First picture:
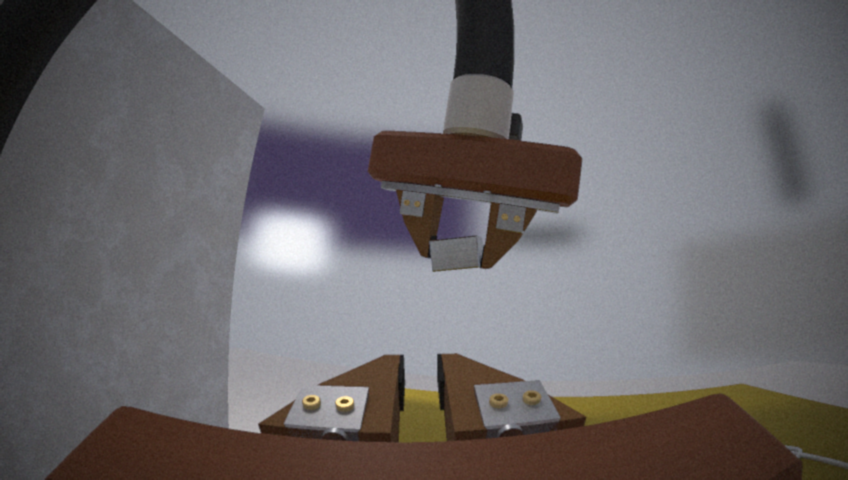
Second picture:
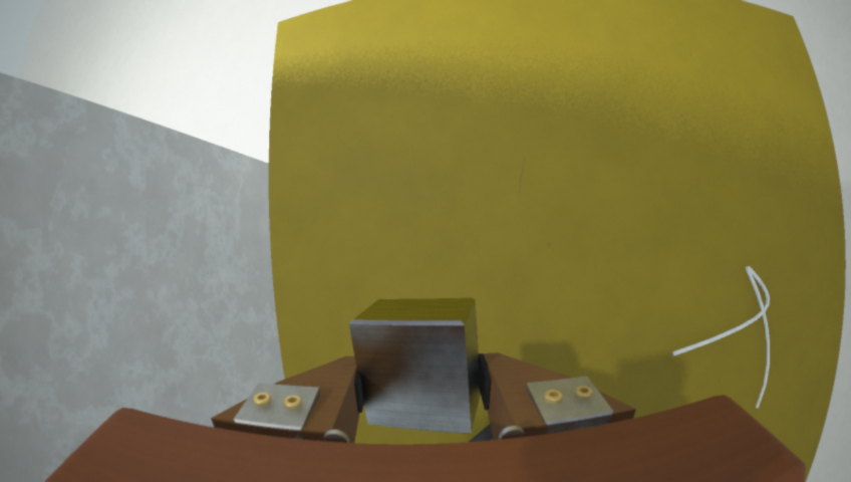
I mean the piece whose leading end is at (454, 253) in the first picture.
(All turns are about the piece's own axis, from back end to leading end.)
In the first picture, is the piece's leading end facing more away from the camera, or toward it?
toward
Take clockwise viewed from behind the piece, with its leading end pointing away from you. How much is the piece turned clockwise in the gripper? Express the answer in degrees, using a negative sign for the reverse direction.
16
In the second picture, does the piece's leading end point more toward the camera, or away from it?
away
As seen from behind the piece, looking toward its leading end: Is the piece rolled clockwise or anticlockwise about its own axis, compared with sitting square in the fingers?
clockwise
